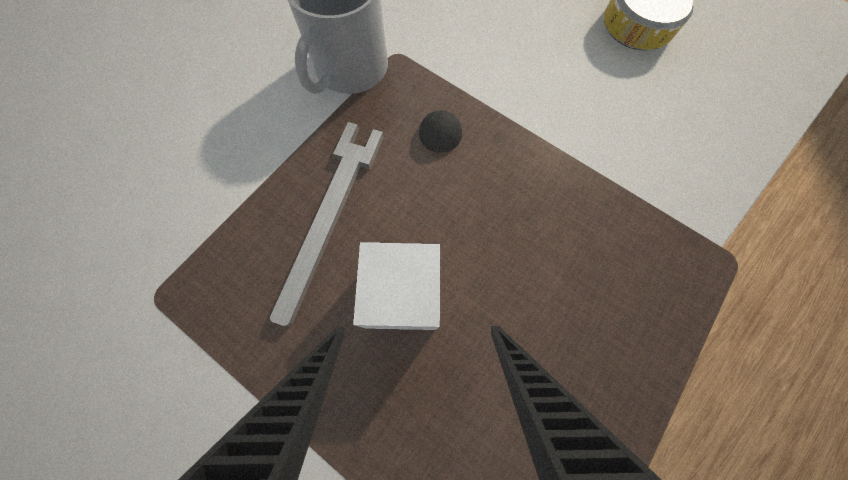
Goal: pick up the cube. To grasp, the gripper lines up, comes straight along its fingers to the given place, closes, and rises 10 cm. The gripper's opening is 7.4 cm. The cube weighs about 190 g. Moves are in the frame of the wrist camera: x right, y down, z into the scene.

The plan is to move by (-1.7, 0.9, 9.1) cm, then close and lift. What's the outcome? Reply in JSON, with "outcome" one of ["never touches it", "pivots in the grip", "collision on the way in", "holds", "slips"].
{"outcome": "holds"}

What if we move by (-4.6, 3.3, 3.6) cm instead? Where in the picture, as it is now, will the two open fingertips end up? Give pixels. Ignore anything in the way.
(284, 367) and (405, 366)

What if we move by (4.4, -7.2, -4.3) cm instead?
(434, 170) and (631, 170)
